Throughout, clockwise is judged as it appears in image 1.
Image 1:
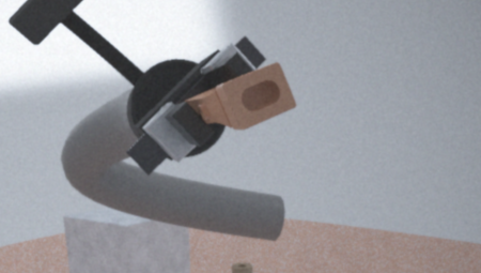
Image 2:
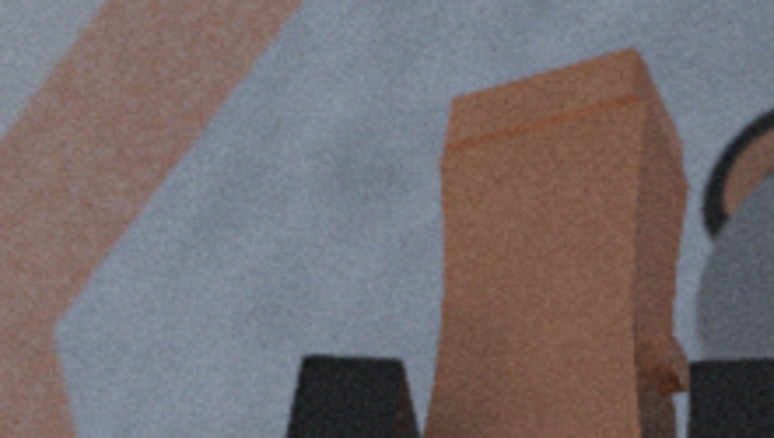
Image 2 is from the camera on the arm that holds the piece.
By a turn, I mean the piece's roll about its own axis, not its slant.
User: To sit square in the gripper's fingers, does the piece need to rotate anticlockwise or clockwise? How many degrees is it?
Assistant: Anticlockwise, 19.9 degrees
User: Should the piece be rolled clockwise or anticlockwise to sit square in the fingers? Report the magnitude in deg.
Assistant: Anticlockwise, 19.9 degrees
